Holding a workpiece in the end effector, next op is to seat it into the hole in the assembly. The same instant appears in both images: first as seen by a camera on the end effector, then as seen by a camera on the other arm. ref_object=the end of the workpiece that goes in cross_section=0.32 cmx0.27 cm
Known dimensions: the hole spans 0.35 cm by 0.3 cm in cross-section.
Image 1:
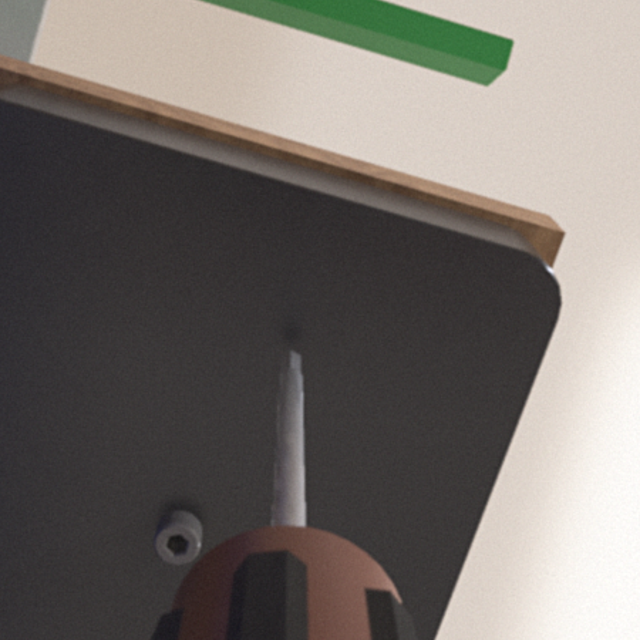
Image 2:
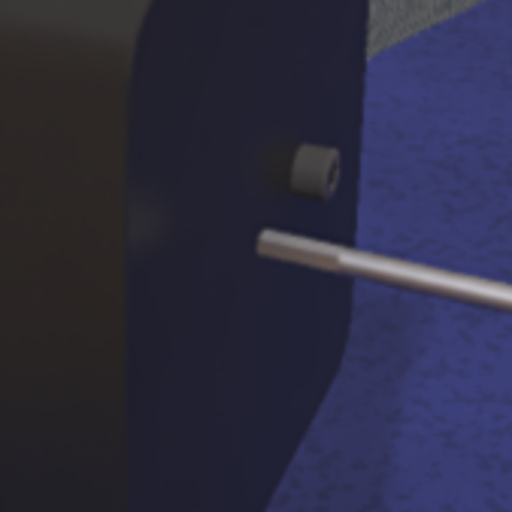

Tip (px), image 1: (290, 360)
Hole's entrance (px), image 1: (176, 545)
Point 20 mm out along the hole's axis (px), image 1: (163, 611)
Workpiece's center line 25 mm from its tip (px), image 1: (290, 410)
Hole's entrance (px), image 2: (333, 175)
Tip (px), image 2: (260, 242)
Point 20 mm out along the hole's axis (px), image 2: (475, 198)
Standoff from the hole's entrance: 1 mm
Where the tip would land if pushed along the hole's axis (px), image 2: (249, 240)
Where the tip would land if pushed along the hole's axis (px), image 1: (290, 357)

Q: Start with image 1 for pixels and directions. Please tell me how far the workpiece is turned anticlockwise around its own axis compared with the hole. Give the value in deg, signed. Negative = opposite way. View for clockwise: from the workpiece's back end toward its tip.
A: 16.0

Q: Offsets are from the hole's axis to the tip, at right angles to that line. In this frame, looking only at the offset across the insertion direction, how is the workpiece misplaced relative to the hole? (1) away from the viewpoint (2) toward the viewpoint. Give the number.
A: 2

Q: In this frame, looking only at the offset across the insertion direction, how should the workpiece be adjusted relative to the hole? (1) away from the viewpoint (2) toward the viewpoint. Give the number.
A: 1

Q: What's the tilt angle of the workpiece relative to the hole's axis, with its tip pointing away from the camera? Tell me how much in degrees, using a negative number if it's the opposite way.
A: 4.0

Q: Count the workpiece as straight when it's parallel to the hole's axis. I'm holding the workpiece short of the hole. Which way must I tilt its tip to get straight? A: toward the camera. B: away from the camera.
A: A

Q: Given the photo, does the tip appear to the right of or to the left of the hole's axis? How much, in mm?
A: Right, 14 mm

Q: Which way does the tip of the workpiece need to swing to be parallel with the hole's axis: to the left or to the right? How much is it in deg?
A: Left, 0.7 degrees
